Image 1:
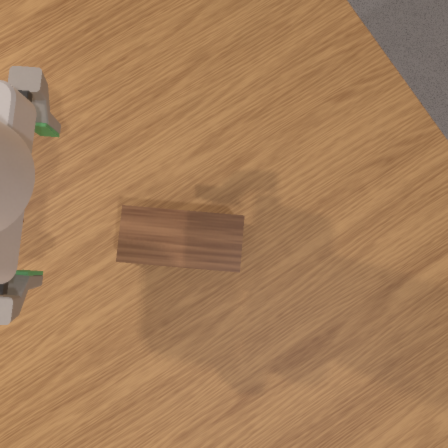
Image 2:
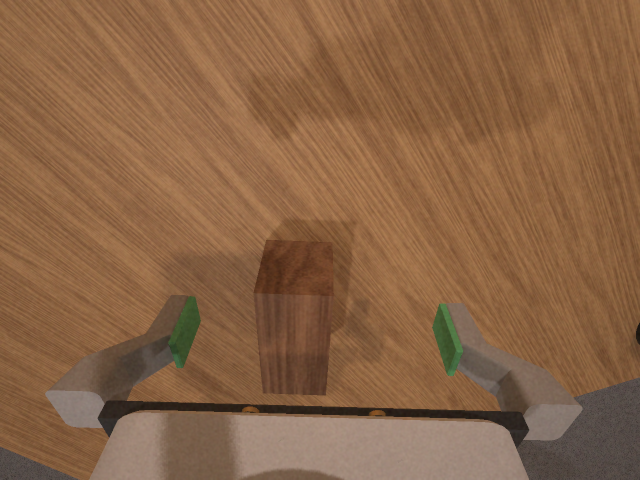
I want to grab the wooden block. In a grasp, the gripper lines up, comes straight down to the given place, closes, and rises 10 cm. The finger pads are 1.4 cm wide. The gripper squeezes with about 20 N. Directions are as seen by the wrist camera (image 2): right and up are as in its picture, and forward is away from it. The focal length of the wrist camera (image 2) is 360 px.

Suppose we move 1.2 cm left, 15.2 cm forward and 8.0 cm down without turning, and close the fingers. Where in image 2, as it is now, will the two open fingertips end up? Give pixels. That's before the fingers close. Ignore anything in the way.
(246, 371) and (360, 374)

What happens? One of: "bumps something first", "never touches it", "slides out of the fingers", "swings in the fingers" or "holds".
never touches it

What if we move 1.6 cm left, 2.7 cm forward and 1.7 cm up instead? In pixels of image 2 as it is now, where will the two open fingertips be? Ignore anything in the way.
(184, 260) and (382, 266)

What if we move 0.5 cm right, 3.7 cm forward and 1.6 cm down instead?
(234, 325) and (422, 330)
